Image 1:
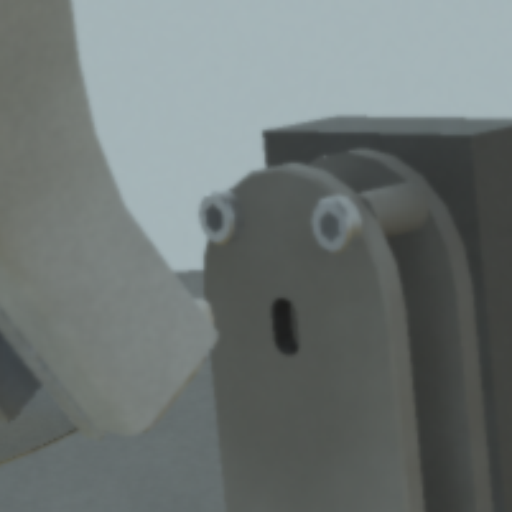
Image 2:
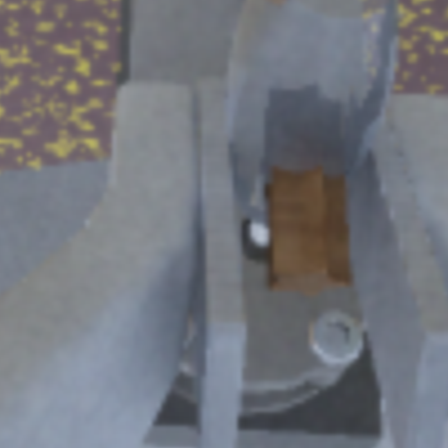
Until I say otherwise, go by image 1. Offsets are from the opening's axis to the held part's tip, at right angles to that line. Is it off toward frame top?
Yes

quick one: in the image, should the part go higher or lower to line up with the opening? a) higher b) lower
b

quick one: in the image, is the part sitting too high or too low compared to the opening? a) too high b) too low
a

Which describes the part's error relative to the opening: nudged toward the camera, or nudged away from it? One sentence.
It's nudged toward the camera.
